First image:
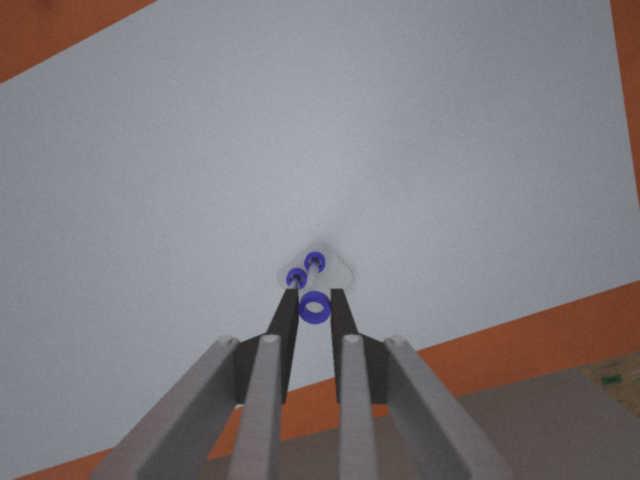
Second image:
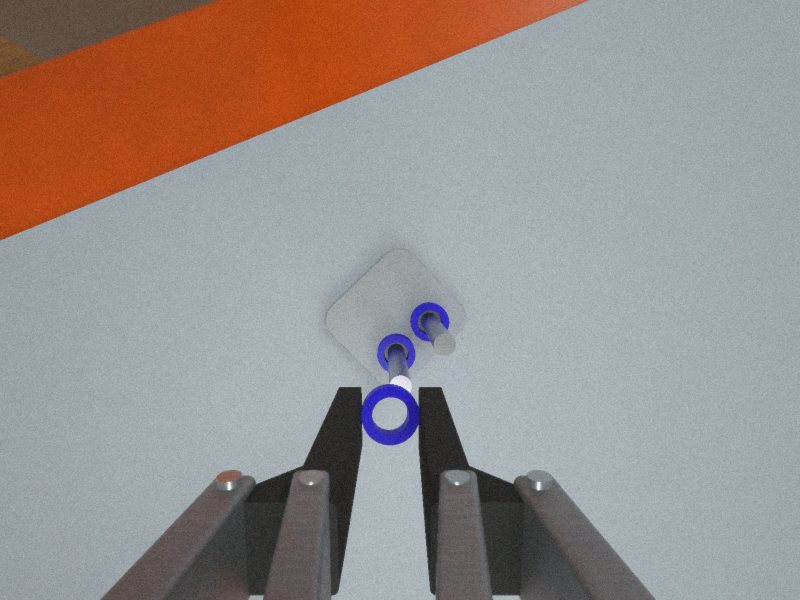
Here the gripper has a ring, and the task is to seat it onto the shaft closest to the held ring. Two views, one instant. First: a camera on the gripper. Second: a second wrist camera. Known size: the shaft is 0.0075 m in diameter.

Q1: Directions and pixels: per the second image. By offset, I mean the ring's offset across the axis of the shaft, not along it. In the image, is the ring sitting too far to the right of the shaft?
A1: No

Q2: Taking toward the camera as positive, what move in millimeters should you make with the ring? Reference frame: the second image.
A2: 2.5 mm

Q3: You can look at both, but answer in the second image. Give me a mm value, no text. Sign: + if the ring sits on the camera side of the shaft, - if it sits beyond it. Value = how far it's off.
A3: -2.5

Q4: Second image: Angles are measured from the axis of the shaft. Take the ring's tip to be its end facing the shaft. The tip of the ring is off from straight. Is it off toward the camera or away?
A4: away

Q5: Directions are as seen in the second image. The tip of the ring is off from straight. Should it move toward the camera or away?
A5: toward

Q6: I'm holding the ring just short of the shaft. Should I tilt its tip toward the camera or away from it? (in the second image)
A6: Toward the camera.
